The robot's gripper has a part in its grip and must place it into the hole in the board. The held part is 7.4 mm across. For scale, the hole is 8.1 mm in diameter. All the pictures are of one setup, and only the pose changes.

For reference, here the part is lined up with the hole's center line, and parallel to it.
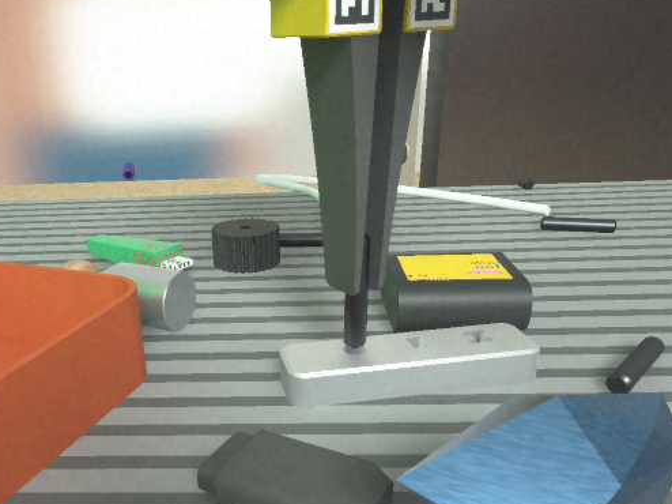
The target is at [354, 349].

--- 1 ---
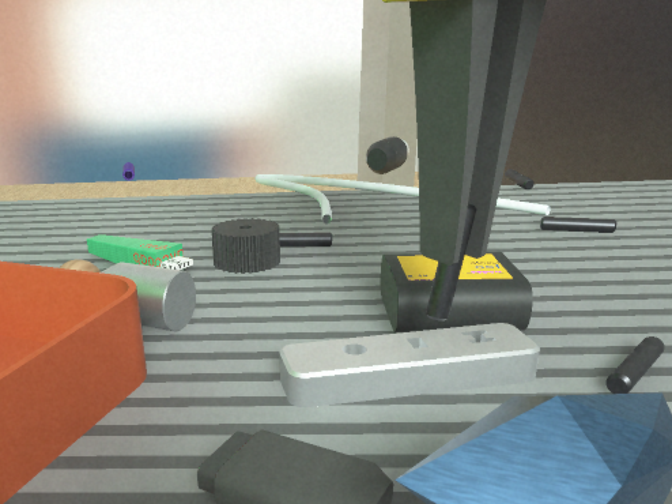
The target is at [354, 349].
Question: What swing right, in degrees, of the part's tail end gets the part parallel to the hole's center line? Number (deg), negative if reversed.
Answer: -9

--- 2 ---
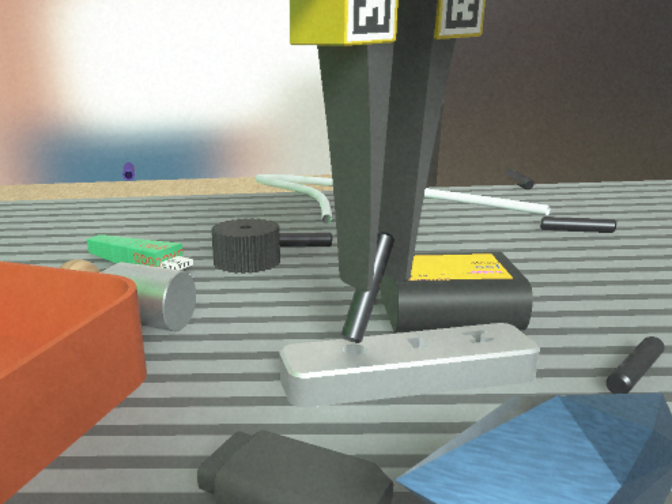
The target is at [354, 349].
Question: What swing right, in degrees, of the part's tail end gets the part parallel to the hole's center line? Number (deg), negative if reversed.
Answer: -16
